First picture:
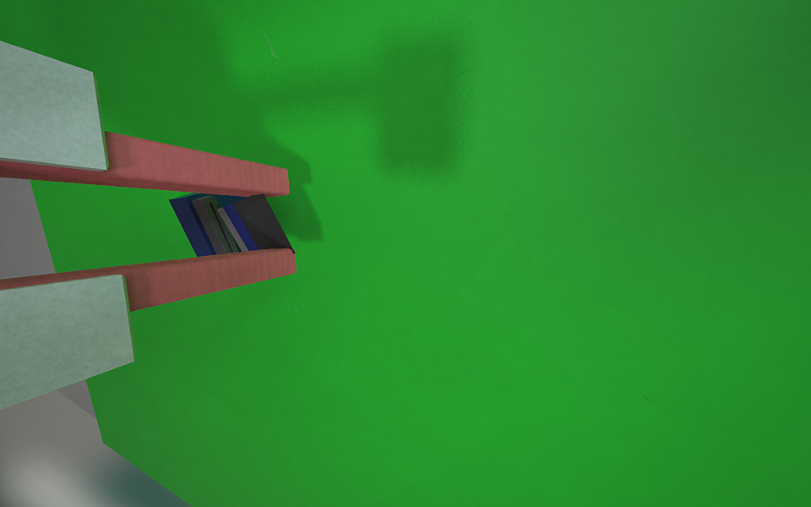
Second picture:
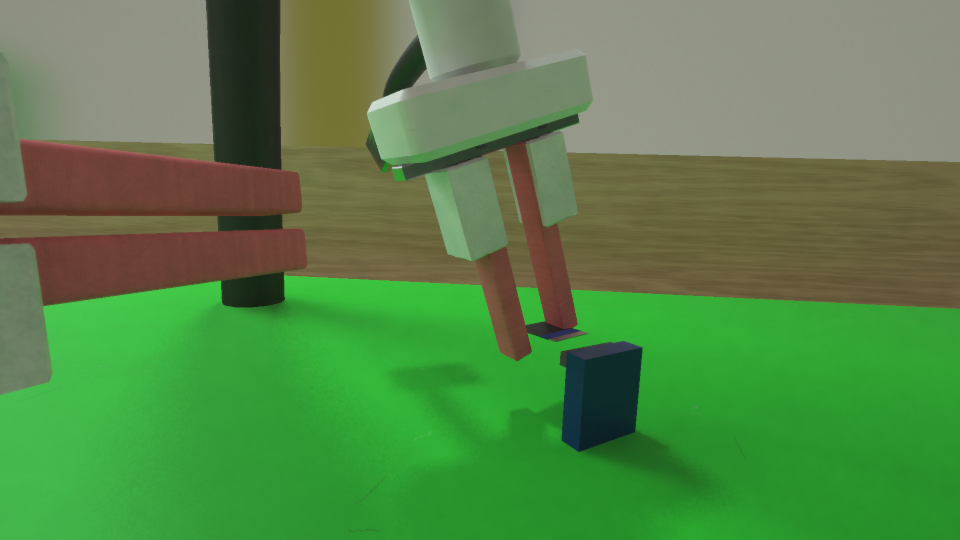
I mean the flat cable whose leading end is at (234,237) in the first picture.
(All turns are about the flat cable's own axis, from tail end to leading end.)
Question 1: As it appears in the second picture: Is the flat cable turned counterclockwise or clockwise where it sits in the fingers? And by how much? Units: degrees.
21° clockwise
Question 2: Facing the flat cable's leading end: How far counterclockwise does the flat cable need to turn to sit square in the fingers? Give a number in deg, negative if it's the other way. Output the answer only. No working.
21
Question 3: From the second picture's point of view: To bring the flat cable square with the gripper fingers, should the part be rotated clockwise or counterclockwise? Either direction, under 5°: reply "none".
Counterclockwise
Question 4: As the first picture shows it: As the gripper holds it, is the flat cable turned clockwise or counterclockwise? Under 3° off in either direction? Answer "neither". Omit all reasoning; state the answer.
Counterclockwise
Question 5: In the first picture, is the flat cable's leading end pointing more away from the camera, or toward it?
Away
